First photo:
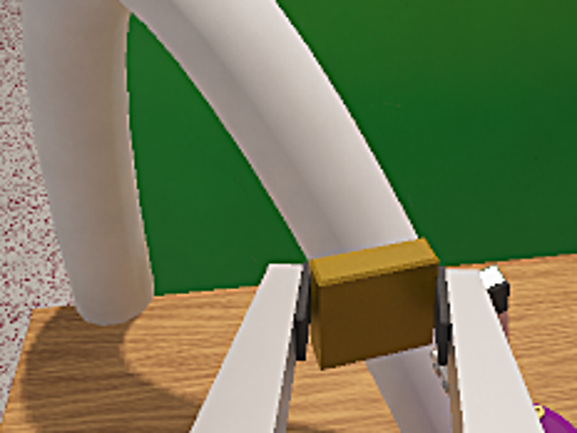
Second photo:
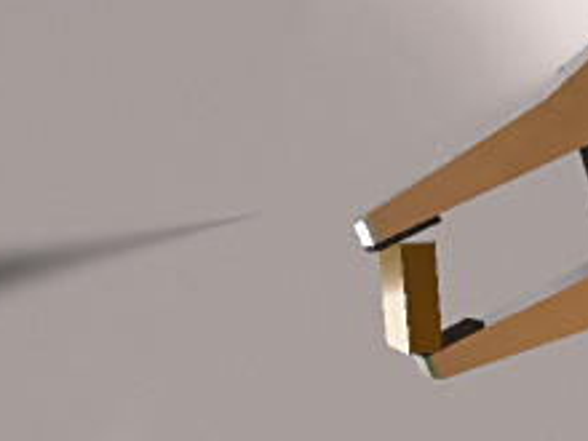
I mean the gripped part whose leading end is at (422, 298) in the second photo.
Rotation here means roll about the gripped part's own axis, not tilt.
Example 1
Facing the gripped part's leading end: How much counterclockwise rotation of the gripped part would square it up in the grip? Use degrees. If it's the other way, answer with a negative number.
19.6

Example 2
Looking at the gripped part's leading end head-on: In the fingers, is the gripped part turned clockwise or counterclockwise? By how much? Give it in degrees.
Clockwise, 19.6 deg
